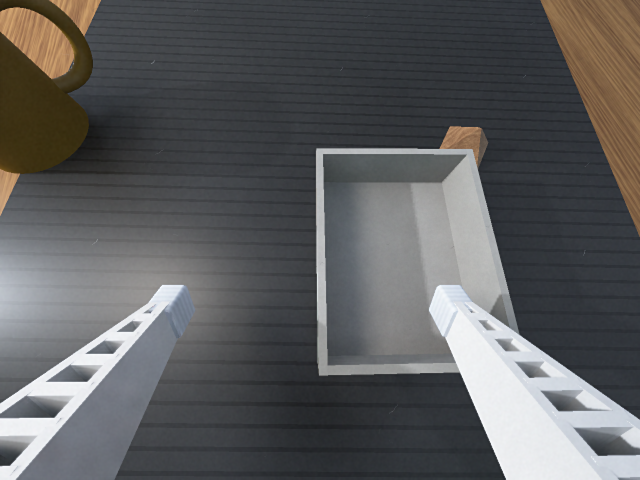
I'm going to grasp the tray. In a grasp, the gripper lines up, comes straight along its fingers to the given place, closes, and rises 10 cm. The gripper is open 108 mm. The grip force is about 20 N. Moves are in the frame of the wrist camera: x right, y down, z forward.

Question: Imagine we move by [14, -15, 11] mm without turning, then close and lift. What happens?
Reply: It slips out as the fingers close.
